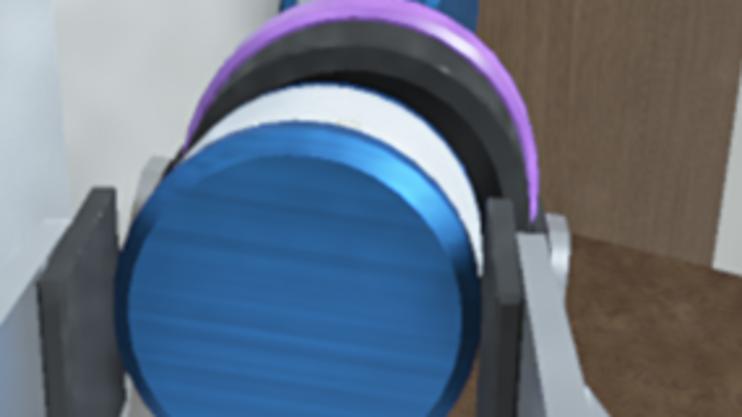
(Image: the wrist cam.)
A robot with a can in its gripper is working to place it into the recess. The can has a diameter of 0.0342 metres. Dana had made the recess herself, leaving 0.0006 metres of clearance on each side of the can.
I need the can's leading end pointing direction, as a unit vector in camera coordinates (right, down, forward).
[0.02, -0.24, 0.97]
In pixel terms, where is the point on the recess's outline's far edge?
[323, 356]
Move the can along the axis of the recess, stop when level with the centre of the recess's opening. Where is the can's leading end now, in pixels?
[331, 217]
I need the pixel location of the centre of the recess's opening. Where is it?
[352, 219]
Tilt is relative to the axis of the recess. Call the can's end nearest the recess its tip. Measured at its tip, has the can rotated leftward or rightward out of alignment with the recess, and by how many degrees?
Rightward, 2°
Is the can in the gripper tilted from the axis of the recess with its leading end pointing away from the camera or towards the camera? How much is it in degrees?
Away, 5°
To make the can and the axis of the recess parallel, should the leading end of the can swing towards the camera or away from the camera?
Towards
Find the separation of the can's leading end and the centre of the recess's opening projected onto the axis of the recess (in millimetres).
5.5 mm
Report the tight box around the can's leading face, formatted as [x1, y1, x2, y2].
[194, 99, 461, 359]
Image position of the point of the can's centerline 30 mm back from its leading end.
[300, 304]
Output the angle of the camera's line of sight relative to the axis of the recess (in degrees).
18°
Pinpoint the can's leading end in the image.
[327, 232]
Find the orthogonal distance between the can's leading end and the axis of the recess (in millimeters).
2.5 mm
